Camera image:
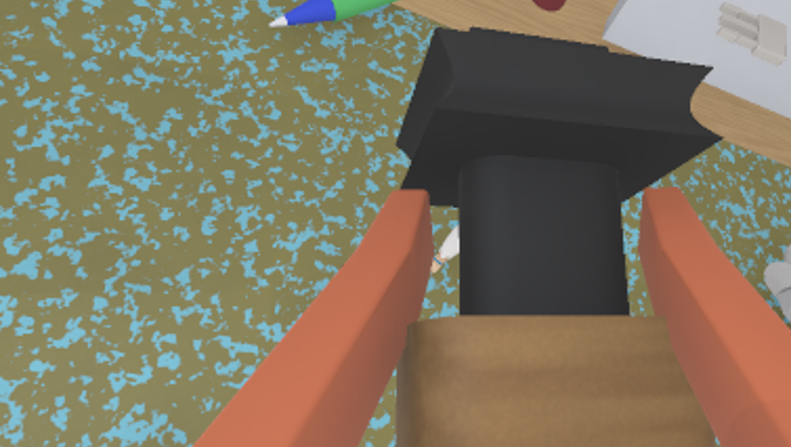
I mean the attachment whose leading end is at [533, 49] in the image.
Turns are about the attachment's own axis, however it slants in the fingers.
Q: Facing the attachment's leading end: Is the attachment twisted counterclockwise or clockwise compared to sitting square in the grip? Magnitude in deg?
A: 19° counterclockwise
